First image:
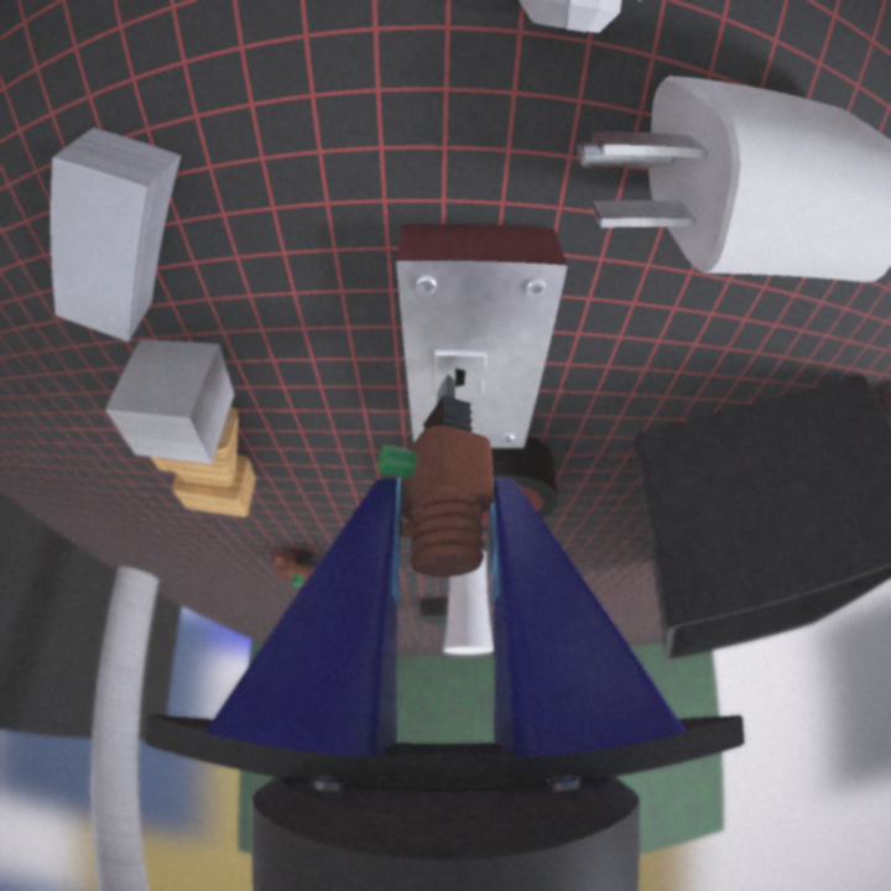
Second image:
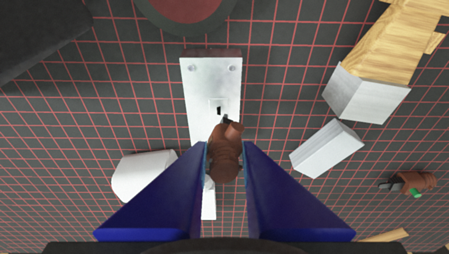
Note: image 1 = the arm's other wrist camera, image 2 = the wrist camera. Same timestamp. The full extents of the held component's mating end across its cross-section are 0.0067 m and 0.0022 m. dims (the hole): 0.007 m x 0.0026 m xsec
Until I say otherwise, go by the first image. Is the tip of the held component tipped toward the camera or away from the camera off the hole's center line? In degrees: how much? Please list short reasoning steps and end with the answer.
If it were straight, the held component would be seen about 49° from end-on
It's seen about 49° from end-on
Its tail end leans 49 - 49 = 0°
Answer: 0 degrees
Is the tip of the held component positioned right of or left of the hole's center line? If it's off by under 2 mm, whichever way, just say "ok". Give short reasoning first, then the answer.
Tip at (446, 381), hole at (460, 377)
Gap along the axis ≈ 2.8 mm
Pushed straight in, it lands at (446, 372)
Its miss has a component of 13.7 px left
Scale that way ≈ 4.18 px/mm
Offset = 13.7 / 4.18 = 3.3 mm
Answer: Left
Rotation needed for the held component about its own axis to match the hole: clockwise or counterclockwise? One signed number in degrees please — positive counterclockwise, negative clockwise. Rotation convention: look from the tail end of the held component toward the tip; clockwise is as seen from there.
24
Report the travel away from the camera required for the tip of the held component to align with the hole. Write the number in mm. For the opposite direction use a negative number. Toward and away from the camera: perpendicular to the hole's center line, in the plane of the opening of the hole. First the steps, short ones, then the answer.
The first image: tip at (446, 381), hole at (460, 377)
The second image: tip at (224, 116), hole at (218, 110)
Let g be the gap along the axis, d the offset away from the first image's camera, and s the offset to the right in the first image
s ≈ -3.3 mm
In the first image it looks 0.7 mm out along the axis: 0.75 g + 0.66 d + 0.01 s = 0.7
In the second image it looks 3.2 mm out along the axis: 0.56 g - 0.82 d + 0.04 s = 3.2
Solving: g = 2.8 mm, d = -2.1 mm
Answer: 2.1
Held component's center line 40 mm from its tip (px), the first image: (446, 544)
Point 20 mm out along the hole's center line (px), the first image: (461, 448)
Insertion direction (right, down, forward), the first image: [0.01, -0.84, 0.54]
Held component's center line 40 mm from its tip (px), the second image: (224, 166)
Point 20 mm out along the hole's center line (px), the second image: (218, 131)
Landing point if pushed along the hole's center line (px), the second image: (224, 113)
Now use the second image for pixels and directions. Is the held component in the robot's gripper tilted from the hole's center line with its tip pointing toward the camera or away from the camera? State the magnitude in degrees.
0 degrees
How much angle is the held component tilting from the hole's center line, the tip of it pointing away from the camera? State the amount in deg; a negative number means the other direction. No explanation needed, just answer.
0
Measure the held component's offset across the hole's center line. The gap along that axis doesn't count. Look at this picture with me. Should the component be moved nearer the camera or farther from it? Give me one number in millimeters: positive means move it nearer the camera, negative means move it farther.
+2.0 mm
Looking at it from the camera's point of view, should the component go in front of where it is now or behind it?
front
